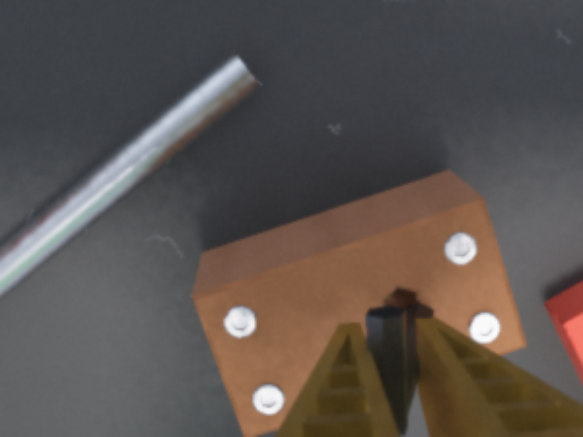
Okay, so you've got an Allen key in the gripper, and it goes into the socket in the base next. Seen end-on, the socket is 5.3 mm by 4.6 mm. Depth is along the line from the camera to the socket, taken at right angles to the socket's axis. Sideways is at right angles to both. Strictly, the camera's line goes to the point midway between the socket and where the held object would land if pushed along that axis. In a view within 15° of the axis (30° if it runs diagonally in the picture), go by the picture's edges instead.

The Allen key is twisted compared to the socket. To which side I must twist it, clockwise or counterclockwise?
Counterclockwise
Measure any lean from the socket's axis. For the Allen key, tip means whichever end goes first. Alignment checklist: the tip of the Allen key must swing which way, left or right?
left
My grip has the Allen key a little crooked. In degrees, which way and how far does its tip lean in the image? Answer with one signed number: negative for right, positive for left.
-14°
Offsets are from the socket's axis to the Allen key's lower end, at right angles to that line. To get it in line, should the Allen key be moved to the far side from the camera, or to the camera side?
To the camera side, 2.2 mm.
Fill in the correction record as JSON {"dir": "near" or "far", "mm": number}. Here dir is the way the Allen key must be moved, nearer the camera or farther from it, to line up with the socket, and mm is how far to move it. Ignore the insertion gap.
{"dir": "near", "mm": 2.2}
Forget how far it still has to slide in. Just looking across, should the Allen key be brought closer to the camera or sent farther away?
closer
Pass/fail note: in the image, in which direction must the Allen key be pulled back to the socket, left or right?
Left
